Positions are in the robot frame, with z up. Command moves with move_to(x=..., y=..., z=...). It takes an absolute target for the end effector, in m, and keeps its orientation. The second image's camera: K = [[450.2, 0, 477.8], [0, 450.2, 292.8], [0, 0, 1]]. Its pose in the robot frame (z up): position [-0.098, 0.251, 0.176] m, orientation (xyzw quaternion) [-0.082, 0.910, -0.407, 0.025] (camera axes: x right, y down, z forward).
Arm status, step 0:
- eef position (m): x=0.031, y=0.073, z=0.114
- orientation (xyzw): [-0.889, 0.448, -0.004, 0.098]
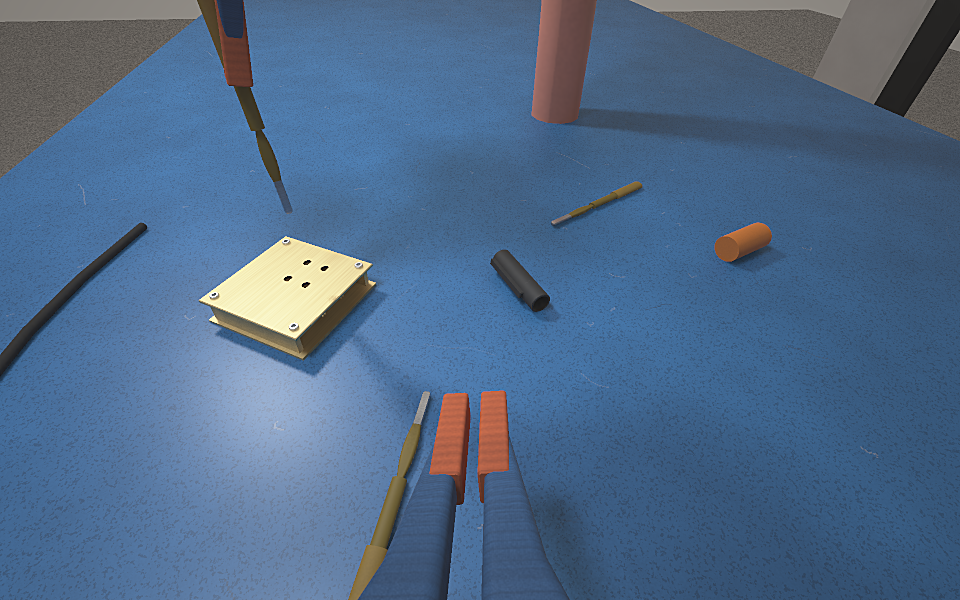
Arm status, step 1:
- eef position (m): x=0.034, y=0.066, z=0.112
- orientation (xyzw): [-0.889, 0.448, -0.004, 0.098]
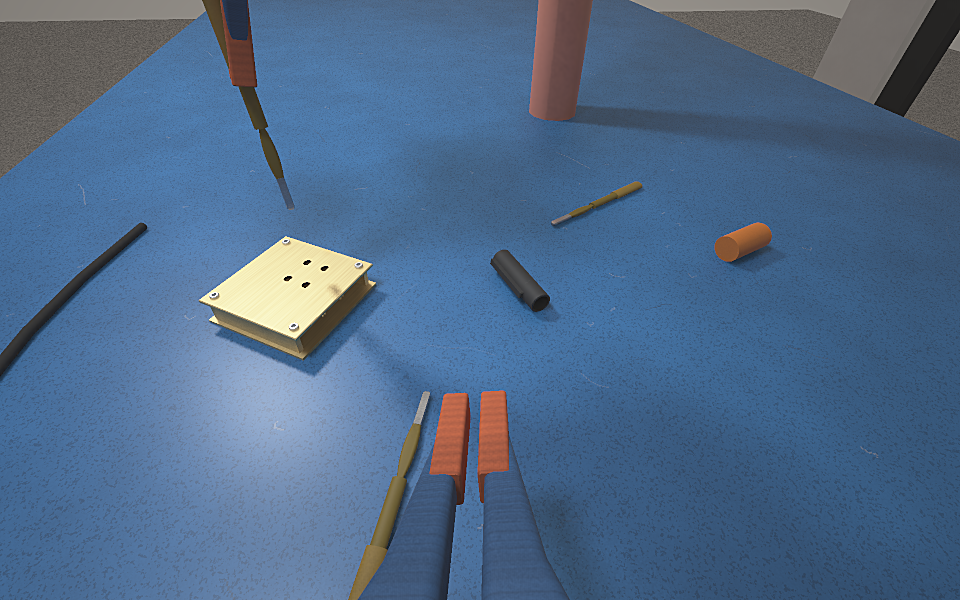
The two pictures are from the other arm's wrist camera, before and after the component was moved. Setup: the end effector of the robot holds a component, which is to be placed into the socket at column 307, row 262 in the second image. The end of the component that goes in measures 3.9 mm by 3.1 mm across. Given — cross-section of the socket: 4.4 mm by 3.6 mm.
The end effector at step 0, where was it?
x=0.031, y=0.073, z=0.114

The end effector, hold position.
move_to(x=0.034, y=0.066, z=0.112)
